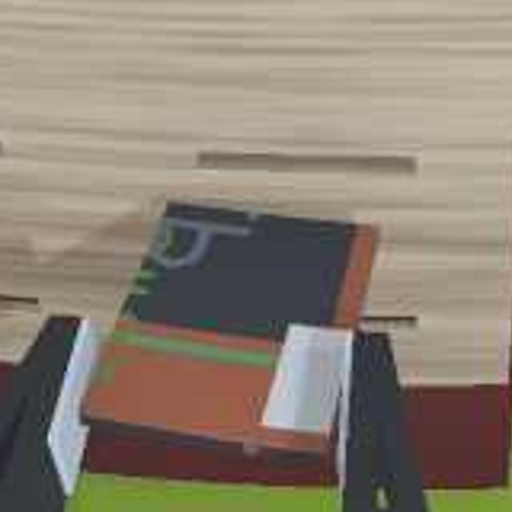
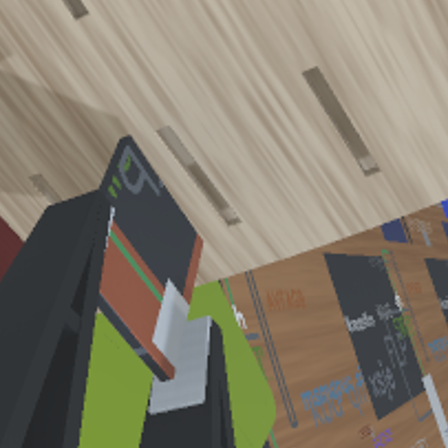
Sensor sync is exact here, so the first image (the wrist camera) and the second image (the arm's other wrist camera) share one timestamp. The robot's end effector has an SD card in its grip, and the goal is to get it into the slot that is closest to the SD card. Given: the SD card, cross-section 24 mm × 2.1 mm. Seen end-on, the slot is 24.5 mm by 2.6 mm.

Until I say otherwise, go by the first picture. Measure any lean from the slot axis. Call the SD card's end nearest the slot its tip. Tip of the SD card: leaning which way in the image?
Right

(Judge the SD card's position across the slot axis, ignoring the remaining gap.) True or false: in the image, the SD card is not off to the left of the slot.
False

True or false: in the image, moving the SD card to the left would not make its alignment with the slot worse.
False

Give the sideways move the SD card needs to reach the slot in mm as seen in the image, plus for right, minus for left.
+2.8 mm

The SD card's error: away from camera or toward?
Away from the camera.

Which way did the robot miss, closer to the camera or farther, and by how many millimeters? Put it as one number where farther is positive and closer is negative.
+5.0 mm

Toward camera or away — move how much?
5.0 mm toward the camera.

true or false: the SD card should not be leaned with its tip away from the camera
false

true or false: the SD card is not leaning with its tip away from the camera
true
